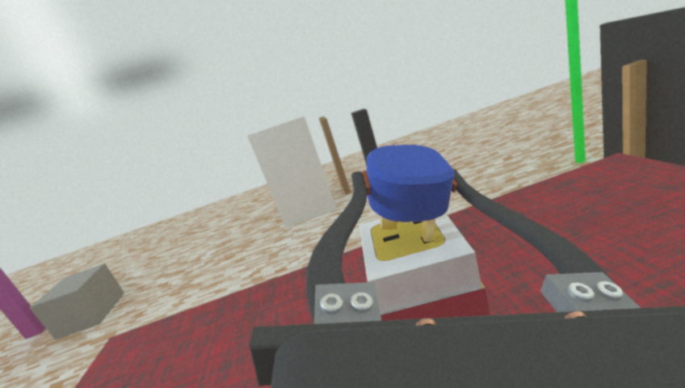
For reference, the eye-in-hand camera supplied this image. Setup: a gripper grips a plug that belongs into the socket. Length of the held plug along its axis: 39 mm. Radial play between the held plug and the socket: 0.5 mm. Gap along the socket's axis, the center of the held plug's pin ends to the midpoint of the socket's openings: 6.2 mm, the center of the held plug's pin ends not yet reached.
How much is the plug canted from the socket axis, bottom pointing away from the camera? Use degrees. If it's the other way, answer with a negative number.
8
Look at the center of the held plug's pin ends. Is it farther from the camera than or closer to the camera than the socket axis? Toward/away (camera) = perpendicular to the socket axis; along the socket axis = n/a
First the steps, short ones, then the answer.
Bottom at (402, 227), socket at (404, 234)
Gap along the axis ≈ 6.2 mm
Pushed straight in, it lands at (405, 237)
Its miss has a component of 3.0 px closer to the camera
Scale that way ≈ 0.94 px/mm
Offset = 3.0 / 0.94 = 3.2 mm
Answer: closer
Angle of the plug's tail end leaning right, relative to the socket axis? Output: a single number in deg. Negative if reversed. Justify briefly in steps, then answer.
Bottom at (402, 227)
30 mm back along its center line: (407, 175)
If it were straight, that would be at (388, 175)
The difference has a component of 17.9 px right
At about 2.07 px/mm, that's 17.9 / 2.07 = 8.6 mm
Its tail end leans asin(8.6 / 30) = 17° that way, so its bottom points left
Answer: 17
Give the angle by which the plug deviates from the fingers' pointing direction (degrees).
90°
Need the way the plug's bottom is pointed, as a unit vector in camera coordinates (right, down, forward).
[0.01, 0.88, 0.48]
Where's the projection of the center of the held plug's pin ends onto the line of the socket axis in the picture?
(401, 224)
